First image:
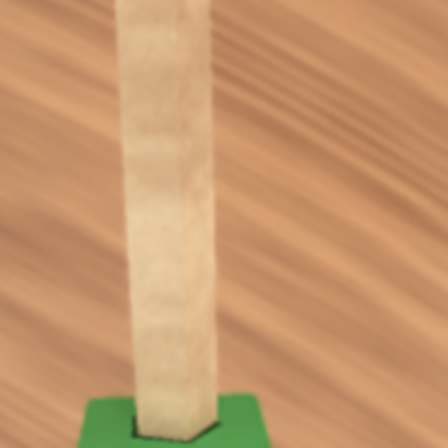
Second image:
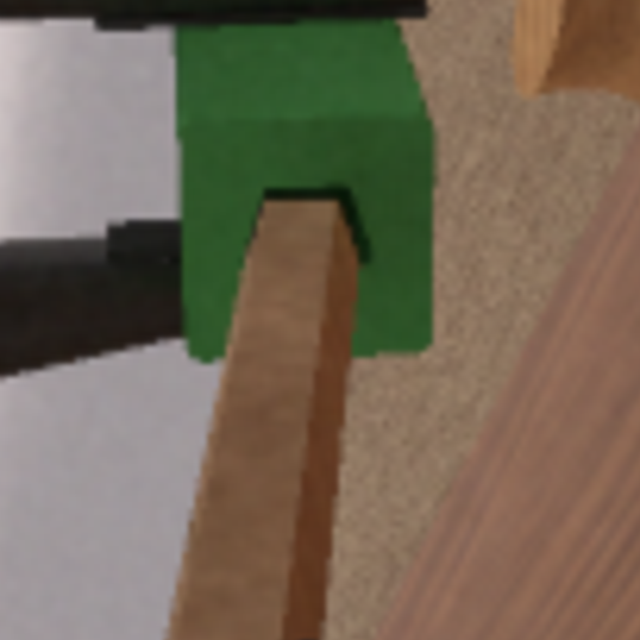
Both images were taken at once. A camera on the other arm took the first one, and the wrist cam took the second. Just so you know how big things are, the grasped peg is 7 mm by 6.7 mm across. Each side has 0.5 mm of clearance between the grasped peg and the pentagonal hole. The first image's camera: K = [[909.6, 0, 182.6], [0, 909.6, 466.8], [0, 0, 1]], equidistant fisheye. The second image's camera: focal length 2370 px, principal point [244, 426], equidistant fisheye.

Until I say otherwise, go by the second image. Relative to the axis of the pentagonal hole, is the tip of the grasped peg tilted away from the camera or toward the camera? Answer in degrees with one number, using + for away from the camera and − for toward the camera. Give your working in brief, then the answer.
Tip at [301, 245]
30 mm back along its center line: [265, 473]
If it were straight, that would be at [338, 477]
The difference has a component of 13.4 px toward the camera
At about 17.83 px/mm, that's 13.4 / 17.83 = 0.8 mm
Its rear end leans asin(0.8 / 30) = 2° that way, so its tip points away from the camera
Answer: 2
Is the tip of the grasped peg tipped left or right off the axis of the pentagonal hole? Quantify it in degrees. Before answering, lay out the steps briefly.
Tip at [301, 245]
30 mm back along its center line: [265, 473]
If it were straight, that would be at [338, 477]
The difference has a component of 70.7 px left
At about 20.22 px/mm, that's 70.7 / 20.22 = 3.5 mm
Its rear end leans asin(3.5 / 30) = 7° that way, so its tip points right
Answer: Right, 7°
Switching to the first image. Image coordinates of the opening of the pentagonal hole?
[173, 425]
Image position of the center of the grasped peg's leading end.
[173, 420]
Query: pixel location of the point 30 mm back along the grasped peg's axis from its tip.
[160, 62]
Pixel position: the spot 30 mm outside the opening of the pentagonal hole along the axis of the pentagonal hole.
[163, 67]
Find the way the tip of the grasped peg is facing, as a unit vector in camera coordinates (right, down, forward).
[0.03, 0.85, 0.52]
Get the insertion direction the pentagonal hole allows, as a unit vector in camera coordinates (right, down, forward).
[0.02, 0.91, 0.41]
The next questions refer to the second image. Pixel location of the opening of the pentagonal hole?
[308, 240]
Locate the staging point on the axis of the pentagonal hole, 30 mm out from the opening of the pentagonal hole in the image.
[345, 470]
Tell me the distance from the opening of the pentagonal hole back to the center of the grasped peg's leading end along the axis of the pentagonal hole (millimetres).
0.6 mm
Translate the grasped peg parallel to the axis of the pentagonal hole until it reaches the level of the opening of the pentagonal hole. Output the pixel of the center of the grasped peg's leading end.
[301, 242]
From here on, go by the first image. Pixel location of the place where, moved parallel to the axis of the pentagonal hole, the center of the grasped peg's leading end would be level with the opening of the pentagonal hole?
[174, 427]
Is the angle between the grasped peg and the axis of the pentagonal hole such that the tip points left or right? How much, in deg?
Right, 1°
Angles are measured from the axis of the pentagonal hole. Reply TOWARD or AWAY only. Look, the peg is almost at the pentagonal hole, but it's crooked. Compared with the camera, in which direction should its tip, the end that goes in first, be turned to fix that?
TOWARD
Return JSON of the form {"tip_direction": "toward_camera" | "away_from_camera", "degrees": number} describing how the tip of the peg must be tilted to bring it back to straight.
{"tip_direction": "toward_camera", "degrees": 7}
